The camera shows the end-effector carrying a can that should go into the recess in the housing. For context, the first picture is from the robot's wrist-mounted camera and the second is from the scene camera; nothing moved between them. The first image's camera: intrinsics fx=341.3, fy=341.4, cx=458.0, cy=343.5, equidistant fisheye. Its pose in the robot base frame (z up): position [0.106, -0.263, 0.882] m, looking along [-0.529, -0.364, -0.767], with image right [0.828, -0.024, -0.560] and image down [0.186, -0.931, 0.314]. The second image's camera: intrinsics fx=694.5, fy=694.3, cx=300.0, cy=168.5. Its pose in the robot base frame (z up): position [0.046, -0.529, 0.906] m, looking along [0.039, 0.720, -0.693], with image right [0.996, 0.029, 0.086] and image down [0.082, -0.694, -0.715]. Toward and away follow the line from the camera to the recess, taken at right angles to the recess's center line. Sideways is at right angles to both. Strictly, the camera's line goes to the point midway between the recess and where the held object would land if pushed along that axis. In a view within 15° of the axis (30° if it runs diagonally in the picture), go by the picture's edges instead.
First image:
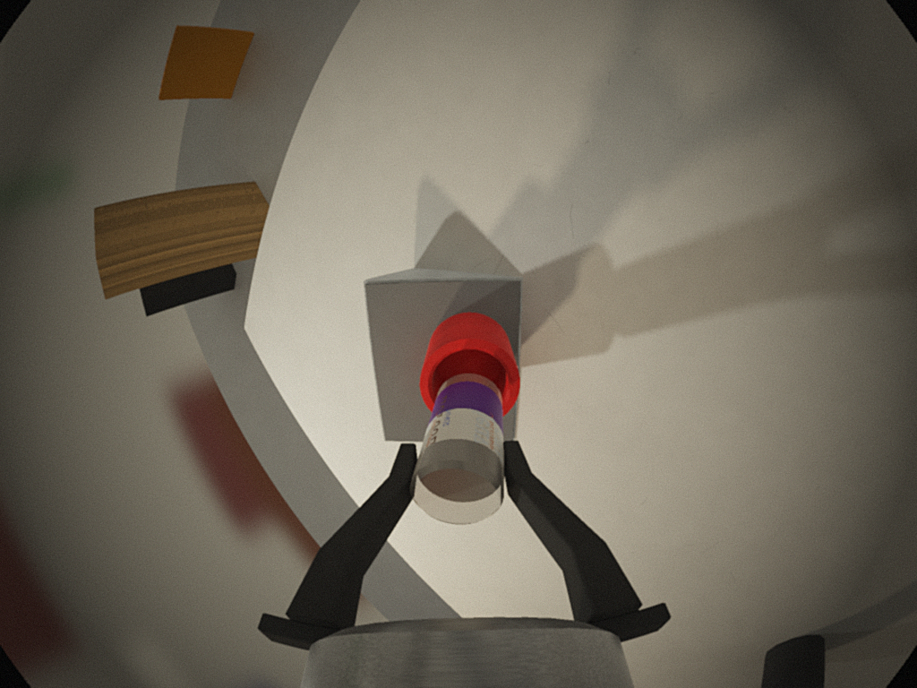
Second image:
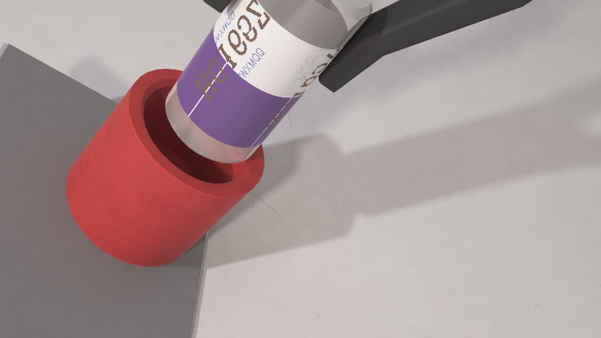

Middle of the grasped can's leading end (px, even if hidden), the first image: [469, 400]
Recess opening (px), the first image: [470, 386]
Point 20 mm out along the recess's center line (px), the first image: [470, 406]
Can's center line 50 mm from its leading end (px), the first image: [460, 464]
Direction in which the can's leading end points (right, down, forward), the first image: [0.10, -0.36, 0.93]
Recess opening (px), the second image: [200, 130]
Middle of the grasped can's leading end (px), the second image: [209, 126]
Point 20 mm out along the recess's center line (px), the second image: [232, 94]
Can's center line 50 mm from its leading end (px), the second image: [291, 18]
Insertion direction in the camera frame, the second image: [-0.61, 0.56, 0.56]
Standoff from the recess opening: 0.72 cm
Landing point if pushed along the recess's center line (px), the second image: [197, 138]
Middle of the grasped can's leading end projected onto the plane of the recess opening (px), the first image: [469, 394]

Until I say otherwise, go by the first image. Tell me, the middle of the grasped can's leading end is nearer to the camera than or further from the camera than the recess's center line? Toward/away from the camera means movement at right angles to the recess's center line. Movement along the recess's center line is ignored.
Further

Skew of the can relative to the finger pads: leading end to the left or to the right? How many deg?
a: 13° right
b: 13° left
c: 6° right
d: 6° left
c

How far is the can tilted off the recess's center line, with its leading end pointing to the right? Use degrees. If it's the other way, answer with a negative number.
4

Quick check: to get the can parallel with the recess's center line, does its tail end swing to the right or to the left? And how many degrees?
Right, 4°
